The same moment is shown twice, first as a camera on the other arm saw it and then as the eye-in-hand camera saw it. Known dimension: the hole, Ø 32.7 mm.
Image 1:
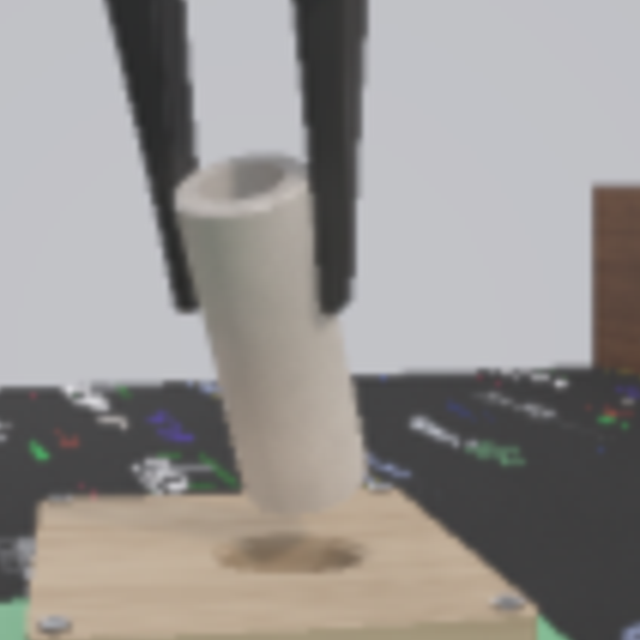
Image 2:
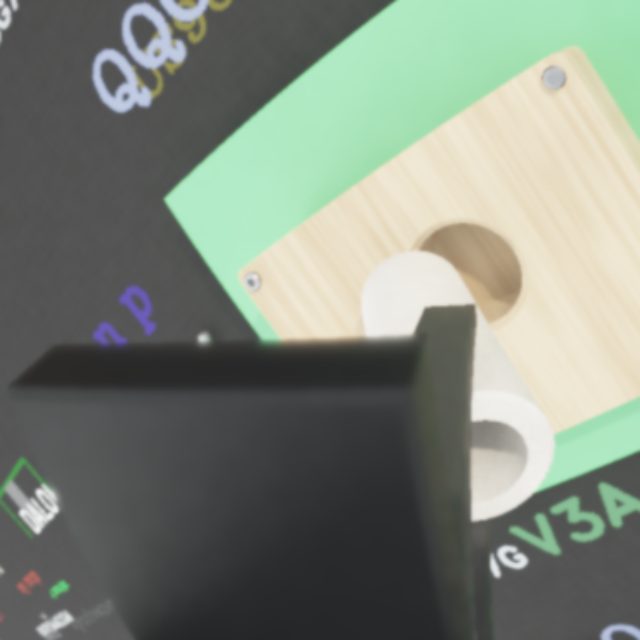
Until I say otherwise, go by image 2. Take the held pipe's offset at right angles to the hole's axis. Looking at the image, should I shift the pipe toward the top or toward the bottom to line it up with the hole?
Shift it toward the top of the image.

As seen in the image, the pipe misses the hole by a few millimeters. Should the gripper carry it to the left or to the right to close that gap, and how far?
To the right, 11 mm

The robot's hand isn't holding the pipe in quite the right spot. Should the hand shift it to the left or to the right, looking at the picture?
It should shift it to the right.

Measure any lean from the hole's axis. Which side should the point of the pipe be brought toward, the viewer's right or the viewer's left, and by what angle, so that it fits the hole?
The viewer's right, 27°

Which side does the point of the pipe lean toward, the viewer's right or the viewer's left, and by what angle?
The viewer's left, 27°

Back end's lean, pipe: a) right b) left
a
